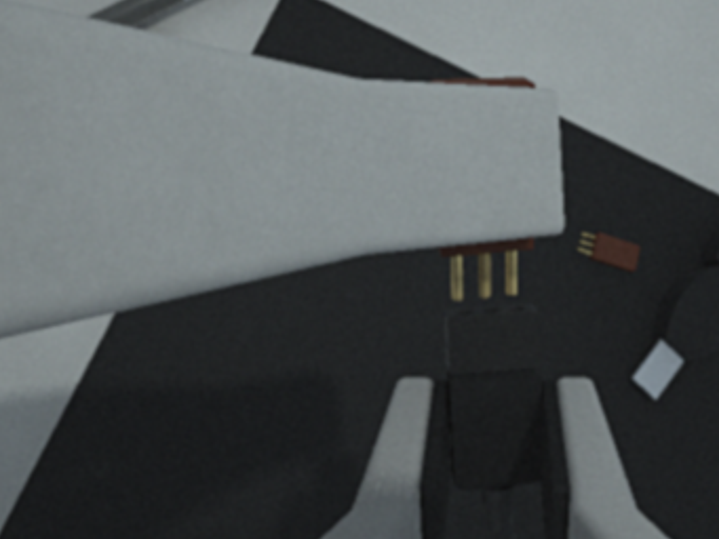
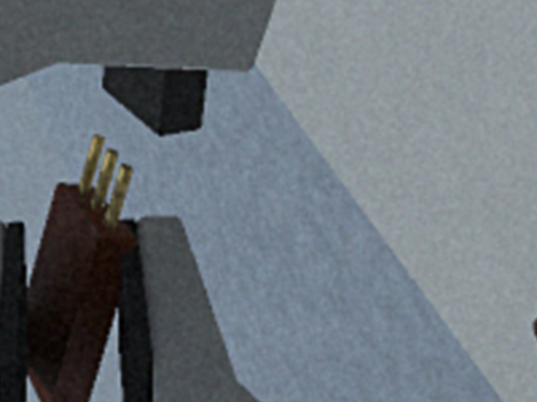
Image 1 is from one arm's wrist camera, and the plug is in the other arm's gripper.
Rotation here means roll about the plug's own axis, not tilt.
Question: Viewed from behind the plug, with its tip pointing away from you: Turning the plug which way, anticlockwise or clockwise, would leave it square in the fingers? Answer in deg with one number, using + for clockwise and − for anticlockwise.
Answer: -22
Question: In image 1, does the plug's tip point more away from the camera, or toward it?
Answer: Away
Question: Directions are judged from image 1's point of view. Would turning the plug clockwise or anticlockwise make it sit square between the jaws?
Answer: Anticlockwise
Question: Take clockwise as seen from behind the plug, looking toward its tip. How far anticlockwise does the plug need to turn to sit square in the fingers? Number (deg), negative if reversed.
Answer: 22
